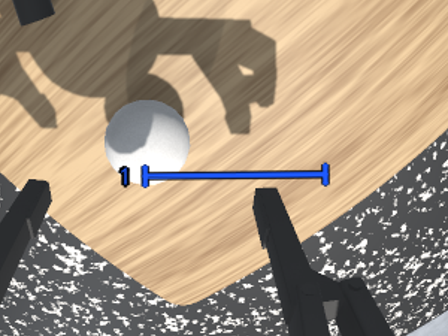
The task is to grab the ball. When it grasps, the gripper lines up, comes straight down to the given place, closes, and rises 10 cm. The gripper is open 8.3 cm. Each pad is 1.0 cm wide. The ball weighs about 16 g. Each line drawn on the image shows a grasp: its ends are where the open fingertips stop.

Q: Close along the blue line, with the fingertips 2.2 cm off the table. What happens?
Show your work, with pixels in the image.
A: Open fingertips: (145, 176) and (325, 174)
Way in: a finger hits the ball at (141, 181).
Answer: A finger hits the ball on the way in.
